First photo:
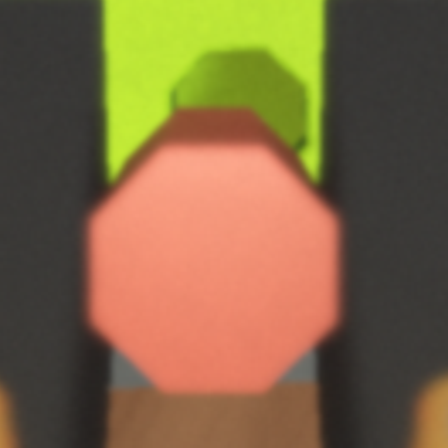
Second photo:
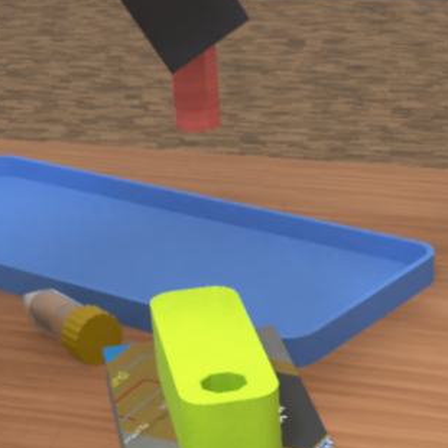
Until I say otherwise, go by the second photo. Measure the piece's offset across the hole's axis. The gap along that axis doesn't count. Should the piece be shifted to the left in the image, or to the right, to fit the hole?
It should be shifted to the right.
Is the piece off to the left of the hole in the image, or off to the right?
It's off to the left.
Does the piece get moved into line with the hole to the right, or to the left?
right
